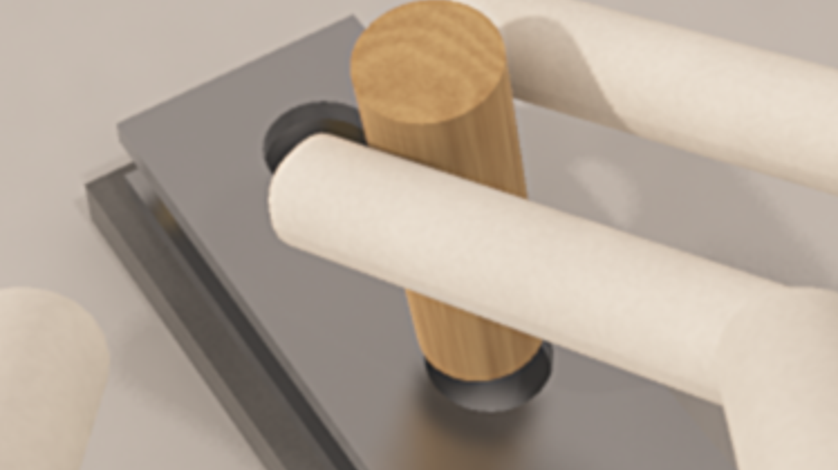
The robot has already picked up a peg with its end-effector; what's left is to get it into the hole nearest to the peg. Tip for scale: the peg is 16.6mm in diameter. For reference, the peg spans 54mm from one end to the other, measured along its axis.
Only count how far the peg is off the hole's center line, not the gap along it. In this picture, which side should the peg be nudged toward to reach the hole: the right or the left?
It should be nudged toward the right.
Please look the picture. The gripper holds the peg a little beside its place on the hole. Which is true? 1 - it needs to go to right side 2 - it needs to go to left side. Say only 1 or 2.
1
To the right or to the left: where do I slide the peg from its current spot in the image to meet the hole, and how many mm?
To the right, 1.3 mm
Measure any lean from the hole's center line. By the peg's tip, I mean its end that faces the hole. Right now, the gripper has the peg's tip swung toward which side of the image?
Right
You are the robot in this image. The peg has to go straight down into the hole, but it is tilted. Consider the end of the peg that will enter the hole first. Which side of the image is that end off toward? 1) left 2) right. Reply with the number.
2
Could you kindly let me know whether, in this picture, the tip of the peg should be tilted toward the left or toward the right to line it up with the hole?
The tip should be tilted toward the left.
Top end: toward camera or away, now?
toward
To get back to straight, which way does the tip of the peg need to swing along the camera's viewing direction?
Toward the camera
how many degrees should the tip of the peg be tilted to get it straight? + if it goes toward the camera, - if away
+4°
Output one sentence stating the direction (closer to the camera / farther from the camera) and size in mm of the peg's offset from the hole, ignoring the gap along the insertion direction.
The peg is 0.7 mm closer to the camera.
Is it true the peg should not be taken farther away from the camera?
No
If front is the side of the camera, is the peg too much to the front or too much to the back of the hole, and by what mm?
Too much to the front, 0.7 mm.
